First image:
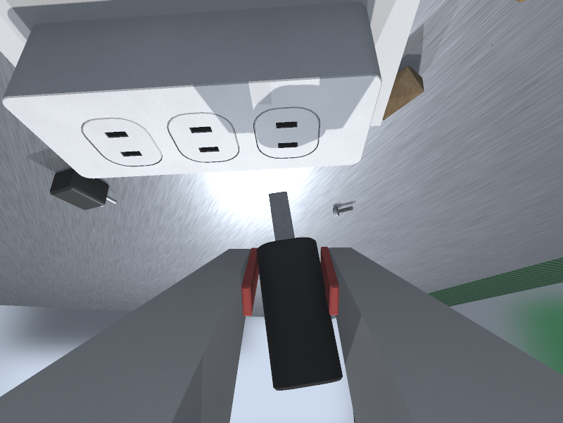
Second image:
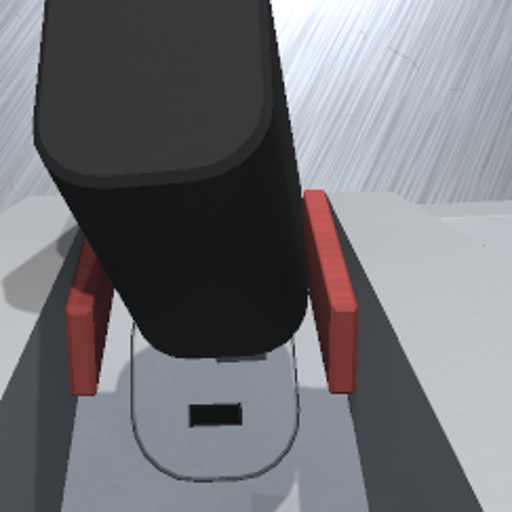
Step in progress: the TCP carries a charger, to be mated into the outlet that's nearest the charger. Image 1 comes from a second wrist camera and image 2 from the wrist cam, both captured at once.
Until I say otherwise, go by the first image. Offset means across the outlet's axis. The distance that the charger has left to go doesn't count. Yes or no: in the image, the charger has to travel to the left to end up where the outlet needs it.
No
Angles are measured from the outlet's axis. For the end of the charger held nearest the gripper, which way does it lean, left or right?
right
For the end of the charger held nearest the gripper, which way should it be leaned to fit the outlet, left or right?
left
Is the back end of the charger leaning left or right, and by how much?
Right, 6.8°
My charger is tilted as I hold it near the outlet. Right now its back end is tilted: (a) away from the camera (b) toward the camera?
a
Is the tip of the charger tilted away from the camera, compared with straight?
No
